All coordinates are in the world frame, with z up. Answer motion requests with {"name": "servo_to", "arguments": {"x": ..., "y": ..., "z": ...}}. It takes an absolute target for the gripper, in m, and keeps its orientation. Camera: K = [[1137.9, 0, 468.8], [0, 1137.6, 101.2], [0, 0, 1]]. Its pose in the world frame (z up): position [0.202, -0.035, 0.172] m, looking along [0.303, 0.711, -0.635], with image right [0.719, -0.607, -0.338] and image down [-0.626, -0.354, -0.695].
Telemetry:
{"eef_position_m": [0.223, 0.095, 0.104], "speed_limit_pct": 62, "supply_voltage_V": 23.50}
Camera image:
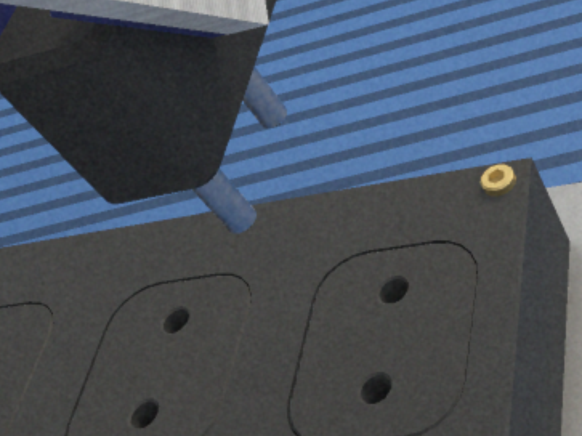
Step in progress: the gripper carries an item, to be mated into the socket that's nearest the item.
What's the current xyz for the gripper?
[0.223, 0.095, 0.104]

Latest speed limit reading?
62%

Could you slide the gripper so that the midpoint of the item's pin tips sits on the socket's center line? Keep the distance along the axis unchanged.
{"name": "servo_to", "arguments": {"x": 0.224, "y": 0.094, "z": 0.104}}
